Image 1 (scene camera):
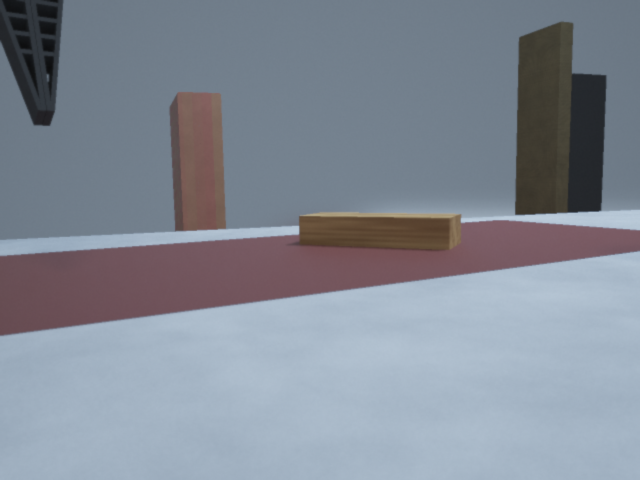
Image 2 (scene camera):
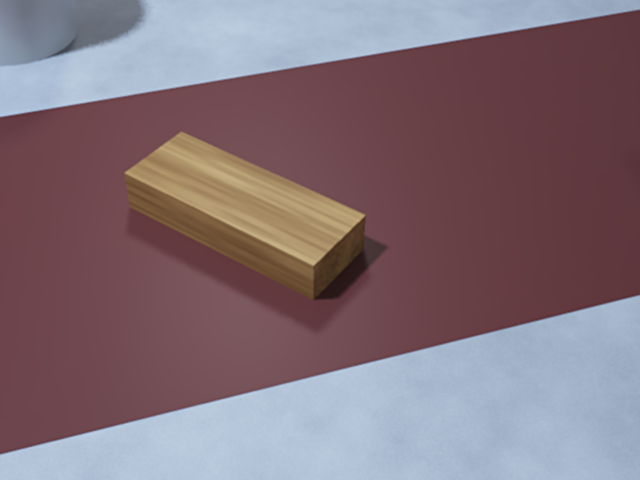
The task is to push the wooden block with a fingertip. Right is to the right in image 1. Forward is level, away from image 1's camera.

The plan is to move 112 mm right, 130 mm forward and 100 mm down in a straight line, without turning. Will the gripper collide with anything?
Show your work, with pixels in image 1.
Path of the gripper's tip: (44, 118) to (304, 279)
Height above the table: 80 mm to -20 mm
After 154 mm, a finger hits the table at (255, 257).
Answer: Yes.
